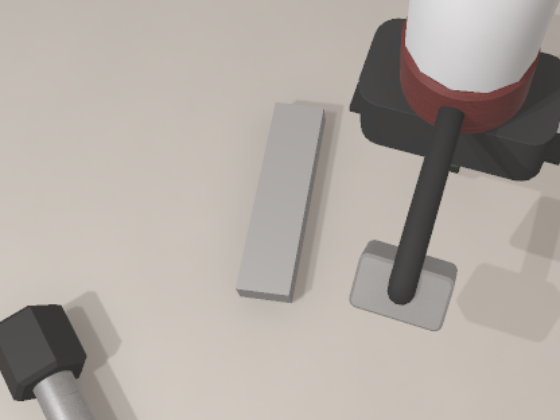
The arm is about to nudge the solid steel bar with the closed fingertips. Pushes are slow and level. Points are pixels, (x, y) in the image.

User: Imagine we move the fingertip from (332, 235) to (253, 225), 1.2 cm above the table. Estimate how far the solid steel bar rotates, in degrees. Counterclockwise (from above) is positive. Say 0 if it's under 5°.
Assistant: -33
